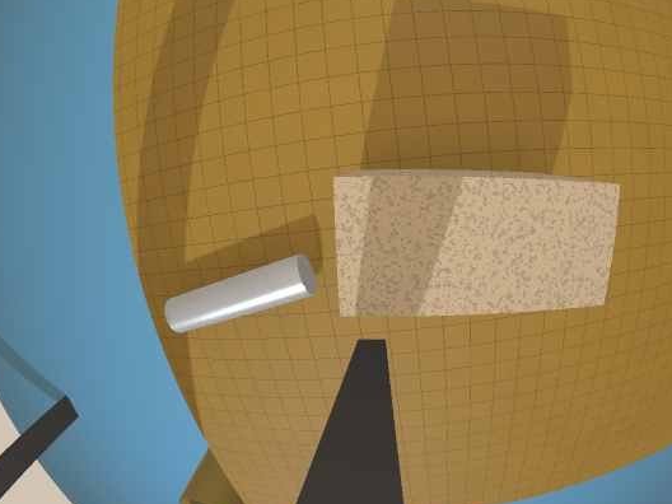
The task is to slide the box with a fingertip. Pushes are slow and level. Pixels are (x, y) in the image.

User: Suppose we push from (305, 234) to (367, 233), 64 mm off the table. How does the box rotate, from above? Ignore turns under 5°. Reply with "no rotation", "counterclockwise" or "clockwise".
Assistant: no rotation
